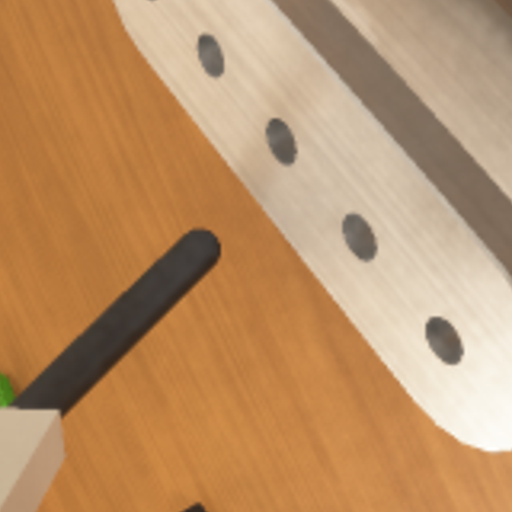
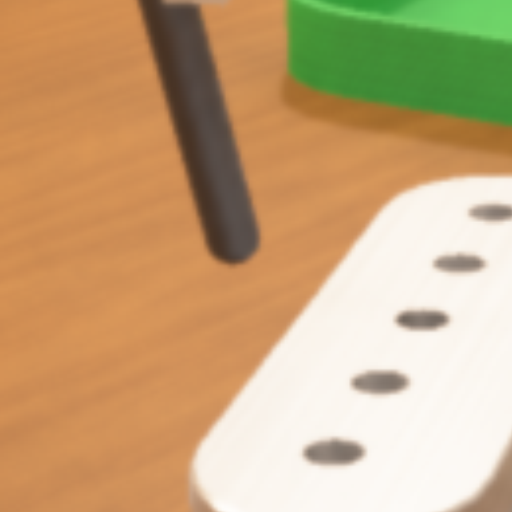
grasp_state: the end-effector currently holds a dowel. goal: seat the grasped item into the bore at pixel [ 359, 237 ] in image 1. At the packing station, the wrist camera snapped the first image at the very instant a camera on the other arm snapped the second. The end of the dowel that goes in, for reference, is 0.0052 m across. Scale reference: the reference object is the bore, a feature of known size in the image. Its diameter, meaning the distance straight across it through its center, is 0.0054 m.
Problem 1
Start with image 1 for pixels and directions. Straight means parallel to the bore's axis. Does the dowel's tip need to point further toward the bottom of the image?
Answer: Yes

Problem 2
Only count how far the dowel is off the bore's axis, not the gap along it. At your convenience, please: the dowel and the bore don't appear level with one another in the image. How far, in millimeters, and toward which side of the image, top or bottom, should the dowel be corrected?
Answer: Toward the bottom, 6.8 mm

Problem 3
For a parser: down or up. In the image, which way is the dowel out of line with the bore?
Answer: up

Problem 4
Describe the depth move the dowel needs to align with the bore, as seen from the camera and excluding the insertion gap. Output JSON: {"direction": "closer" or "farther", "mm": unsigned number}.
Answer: {"direction": "closer", "mm": 23.8}

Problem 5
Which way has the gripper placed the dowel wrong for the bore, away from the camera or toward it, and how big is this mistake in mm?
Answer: Away from the camera, 23.8 mm.

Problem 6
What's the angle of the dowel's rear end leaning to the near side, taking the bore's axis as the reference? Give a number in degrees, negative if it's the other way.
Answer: 1.2
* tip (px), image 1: [213, 236]
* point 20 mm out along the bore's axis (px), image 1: [200, 314]
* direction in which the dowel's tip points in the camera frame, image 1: [0.57, -0.64, 0.52]
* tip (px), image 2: [238, 259]
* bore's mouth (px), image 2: [380, 382]
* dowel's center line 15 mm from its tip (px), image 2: [203, 128]
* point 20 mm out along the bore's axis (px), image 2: [380, 168]
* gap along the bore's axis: 3.2 mm
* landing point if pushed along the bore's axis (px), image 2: [239, 290]
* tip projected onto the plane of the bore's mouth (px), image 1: [235, 227]

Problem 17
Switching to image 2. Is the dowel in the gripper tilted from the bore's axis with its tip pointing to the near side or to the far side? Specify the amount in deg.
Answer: 13.8 degrees to the far side

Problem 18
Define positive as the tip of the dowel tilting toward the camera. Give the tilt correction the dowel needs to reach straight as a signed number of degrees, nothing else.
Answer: 13.8
